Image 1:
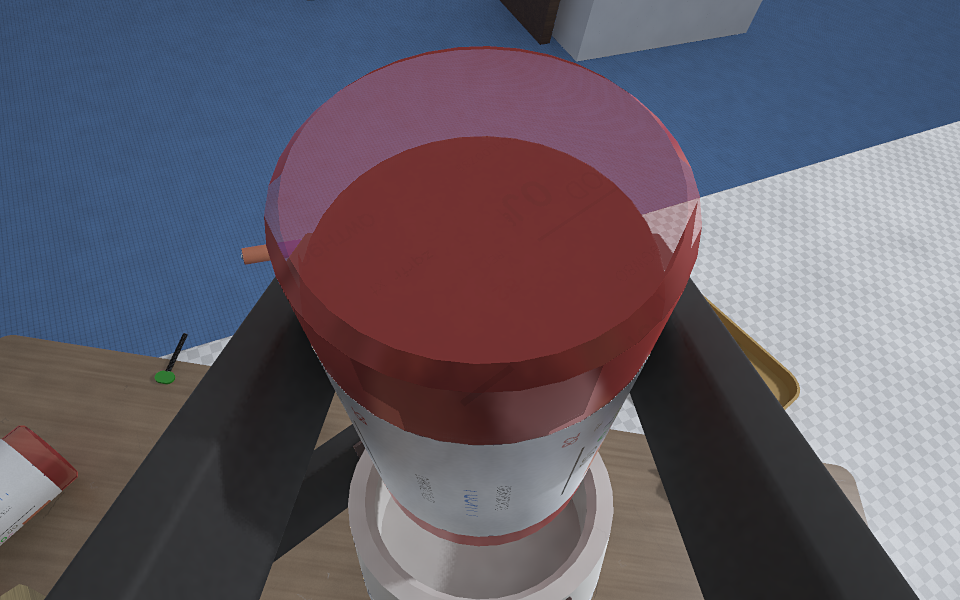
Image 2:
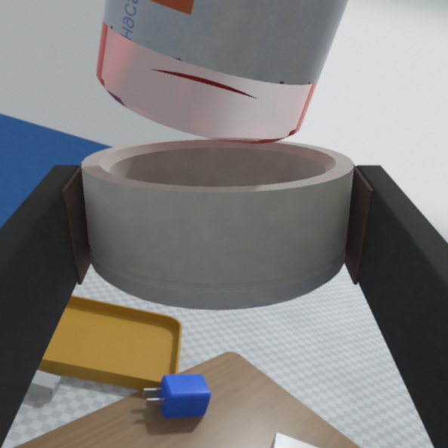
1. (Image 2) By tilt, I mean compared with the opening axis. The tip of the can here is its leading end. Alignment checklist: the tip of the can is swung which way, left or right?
left
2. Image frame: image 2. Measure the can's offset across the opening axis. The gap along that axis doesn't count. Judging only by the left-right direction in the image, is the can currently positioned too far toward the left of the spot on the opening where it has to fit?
Yes
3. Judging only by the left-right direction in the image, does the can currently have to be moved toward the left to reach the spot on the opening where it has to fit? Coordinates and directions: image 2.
No
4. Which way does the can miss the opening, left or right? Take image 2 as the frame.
left
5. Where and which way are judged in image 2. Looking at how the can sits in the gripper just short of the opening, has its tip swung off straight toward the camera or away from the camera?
Its tip has swung 12° away from the camera.
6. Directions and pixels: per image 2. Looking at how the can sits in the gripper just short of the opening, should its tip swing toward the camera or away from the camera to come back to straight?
Its tip should swing 12° toward the camera.
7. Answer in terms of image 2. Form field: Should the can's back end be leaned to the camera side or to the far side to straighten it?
The back end should be leaned 12° to the far side.
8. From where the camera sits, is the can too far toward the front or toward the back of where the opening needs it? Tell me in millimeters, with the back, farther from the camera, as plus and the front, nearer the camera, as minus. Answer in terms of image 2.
+3.6 mm
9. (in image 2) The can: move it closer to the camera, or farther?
Closer
